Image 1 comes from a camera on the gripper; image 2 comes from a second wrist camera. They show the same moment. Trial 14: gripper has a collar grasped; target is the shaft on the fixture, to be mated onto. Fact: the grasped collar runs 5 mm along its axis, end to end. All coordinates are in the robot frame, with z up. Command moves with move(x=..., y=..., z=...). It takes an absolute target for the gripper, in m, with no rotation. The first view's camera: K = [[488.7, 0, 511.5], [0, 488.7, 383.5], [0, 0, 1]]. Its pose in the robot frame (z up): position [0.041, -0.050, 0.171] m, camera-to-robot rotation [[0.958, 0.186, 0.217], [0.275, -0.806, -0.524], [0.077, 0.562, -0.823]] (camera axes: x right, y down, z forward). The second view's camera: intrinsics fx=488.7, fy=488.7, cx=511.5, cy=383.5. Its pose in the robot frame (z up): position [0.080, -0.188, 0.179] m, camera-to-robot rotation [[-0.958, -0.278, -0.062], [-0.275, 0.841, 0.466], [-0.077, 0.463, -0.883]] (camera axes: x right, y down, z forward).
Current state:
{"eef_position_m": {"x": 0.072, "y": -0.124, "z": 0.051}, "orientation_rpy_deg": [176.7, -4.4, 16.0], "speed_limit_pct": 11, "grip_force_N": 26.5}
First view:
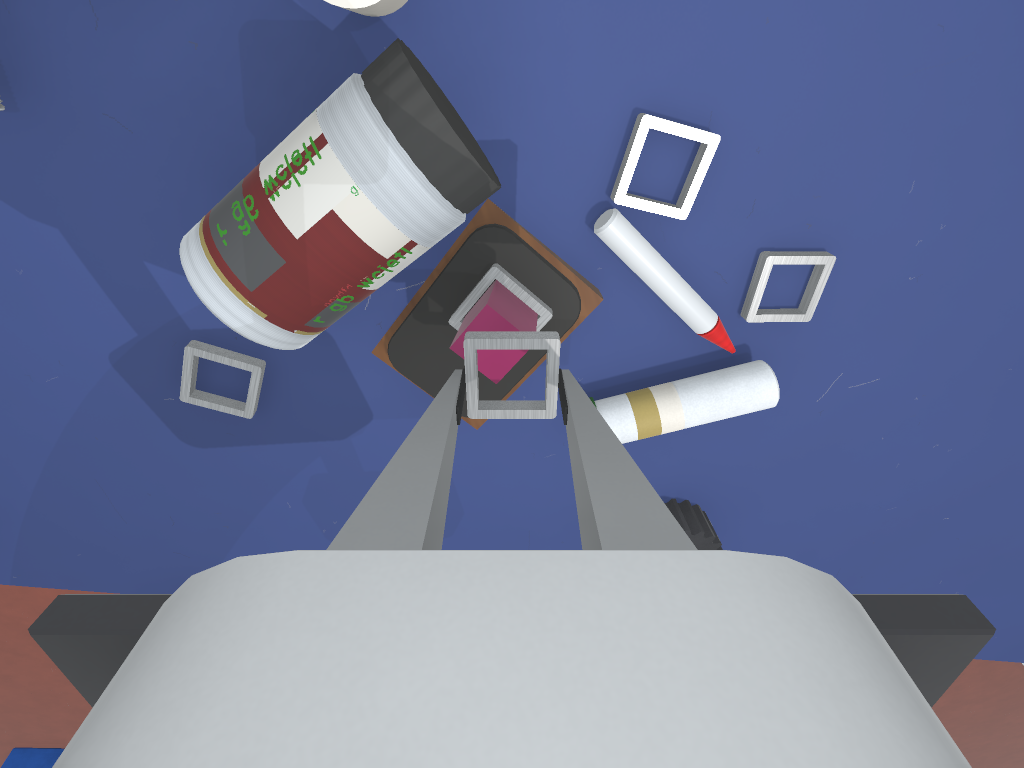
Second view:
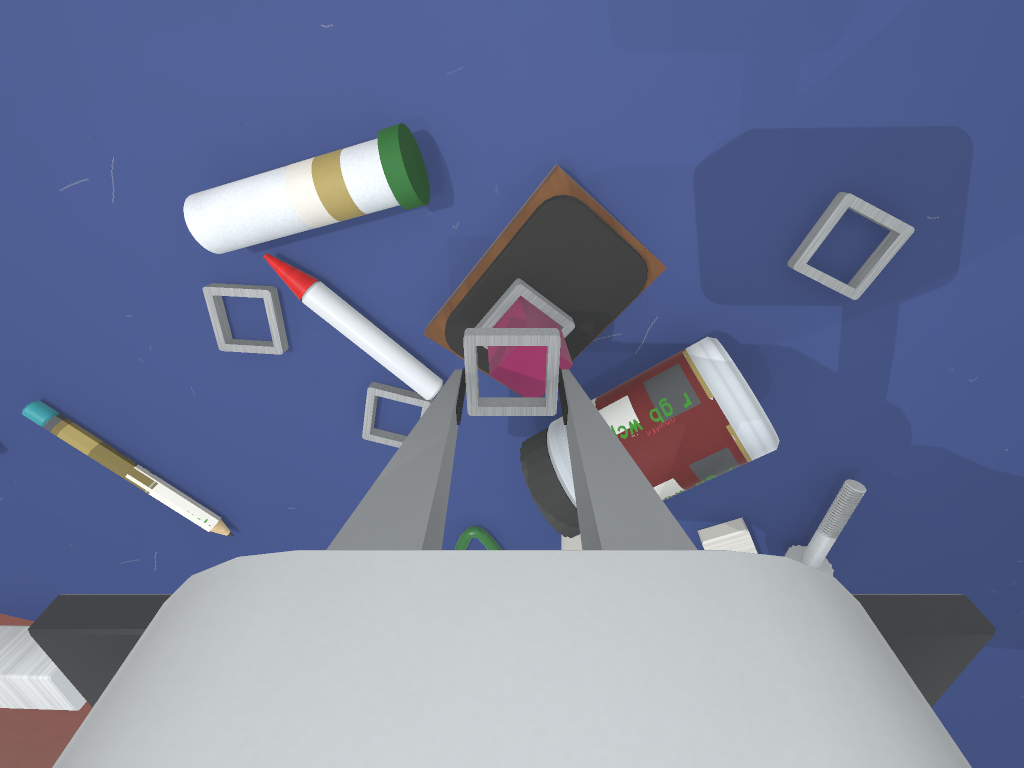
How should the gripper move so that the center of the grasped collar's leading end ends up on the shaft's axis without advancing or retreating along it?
move(x=0.064, y=-0.121, z=0.049)
